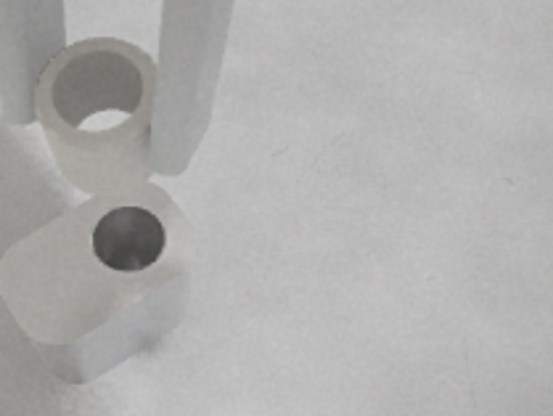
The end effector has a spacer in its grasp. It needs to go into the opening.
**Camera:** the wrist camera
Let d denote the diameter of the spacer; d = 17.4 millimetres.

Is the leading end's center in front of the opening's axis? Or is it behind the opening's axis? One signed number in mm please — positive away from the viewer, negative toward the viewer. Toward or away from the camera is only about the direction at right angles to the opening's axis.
-11.7

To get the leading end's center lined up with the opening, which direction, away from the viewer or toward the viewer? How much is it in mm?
11.7 mm away

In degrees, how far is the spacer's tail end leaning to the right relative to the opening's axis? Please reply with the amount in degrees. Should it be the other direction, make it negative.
-2

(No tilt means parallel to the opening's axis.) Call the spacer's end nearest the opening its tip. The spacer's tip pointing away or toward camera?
away

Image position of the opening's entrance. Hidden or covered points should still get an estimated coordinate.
(128, 236)

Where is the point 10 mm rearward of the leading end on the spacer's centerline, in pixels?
(101, 108)

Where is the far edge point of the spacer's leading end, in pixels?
(103, 96)

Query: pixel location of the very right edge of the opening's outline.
(164, 231)

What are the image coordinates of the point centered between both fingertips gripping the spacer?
(105, 118)

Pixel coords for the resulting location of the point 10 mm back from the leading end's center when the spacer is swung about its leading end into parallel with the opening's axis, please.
(103, 102)

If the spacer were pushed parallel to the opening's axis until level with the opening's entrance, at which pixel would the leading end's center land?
(127, 280)
